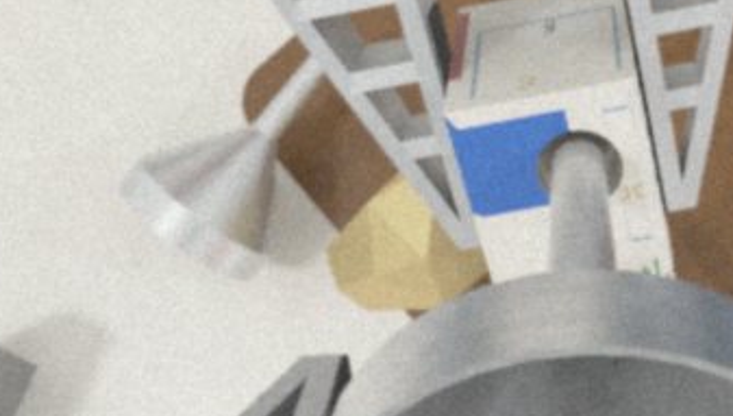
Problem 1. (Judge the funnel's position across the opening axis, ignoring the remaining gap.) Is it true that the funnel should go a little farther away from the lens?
Yes
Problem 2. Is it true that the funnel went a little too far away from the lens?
No
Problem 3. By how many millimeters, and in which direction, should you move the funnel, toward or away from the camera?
0.9 mm away from the camera
